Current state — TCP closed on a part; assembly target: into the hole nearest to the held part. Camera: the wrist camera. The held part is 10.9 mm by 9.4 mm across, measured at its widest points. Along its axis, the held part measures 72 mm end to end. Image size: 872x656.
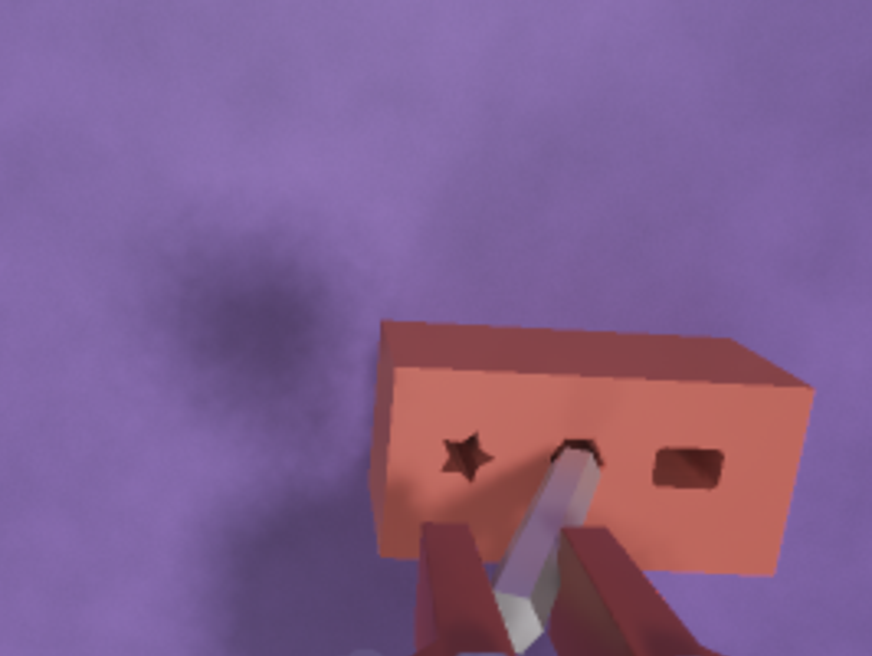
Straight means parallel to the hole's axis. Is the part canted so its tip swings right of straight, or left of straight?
Right
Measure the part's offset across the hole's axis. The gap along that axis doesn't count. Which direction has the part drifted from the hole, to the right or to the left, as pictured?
It has drifted to the left.
